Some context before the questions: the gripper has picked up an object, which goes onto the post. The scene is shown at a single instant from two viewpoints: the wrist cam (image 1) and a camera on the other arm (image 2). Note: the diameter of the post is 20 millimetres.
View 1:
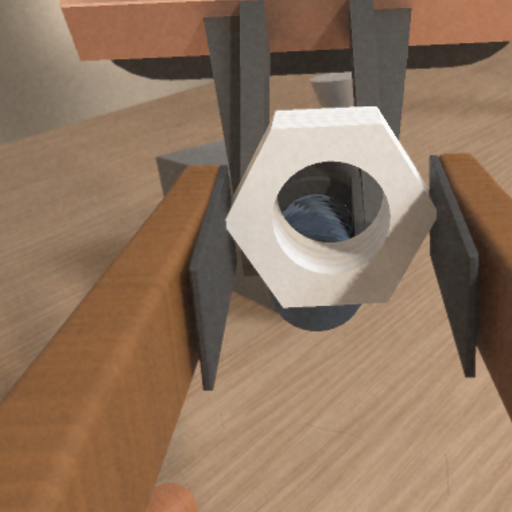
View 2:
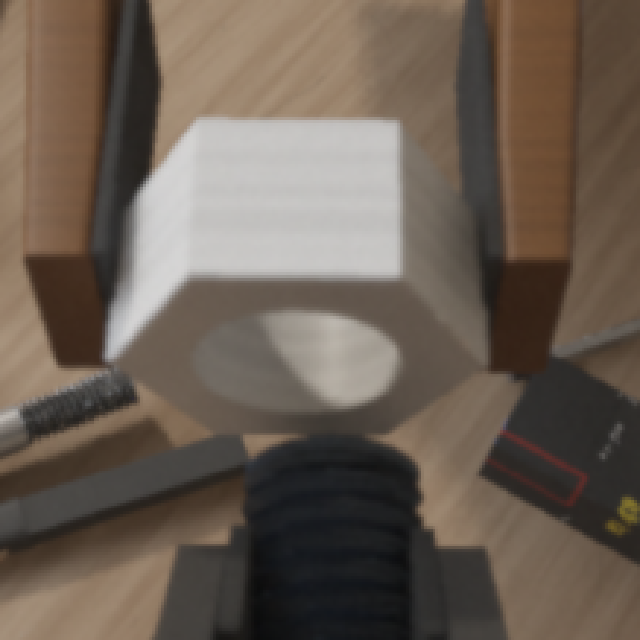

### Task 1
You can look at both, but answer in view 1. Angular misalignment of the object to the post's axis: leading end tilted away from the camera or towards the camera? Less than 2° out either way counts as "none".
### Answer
none
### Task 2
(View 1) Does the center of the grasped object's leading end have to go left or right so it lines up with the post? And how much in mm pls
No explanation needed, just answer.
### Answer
2.9 mm left
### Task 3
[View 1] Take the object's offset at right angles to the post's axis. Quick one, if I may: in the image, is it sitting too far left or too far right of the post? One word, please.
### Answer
right
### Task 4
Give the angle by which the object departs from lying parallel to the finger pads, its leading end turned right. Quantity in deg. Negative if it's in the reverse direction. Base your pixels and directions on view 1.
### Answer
0
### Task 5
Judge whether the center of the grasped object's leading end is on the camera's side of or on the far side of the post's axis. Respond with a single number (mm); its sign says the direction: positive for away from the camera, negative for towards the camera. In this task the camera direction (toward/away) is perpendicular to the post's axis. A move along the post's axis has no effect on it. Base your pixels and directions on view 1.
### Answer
-20.3
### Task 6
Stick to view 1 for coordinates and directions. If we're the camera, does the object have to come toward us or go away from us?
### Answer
away from us
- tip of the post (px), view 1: (316, 288)
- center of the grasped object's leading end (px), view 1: (330, 192)
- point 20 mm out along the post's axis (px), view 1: (316, 330)
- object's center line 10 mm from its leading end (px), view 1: (330, 207)
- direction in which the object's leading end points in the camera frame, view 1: [-0.02, -0.31, 0.95]
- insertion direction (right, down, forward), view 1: [-0.02, -0.31, 0.95]
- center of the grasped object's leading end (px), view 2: (297, 365)
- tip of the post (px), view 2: (332, 470)
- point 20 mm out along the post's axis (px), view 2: (334, 313)
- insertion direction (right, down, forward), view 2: [-0.01, 0.89, -0.46]
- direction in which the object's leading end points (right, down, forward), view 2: [-0.01, 0.89, -0.46]
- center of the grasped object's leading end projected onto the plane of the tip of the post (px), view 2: (296, 383)
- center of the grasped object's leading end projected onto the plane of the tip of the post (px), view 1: (330, 189)
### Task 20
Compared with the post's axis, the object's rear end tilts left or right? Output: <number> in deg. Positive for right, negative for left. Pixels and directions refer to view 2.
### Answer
0
